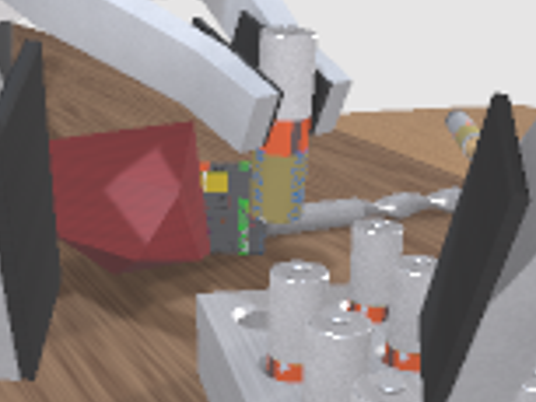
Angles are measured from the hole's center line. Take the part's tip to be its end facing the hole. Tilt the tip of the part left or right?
Right

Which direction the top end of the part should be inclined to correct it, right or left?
It should be inclined to the left.

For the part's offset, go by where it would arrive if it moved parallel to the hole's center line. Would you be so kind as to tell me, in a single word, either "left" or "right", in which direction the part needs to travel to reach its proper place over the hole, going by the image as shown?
left
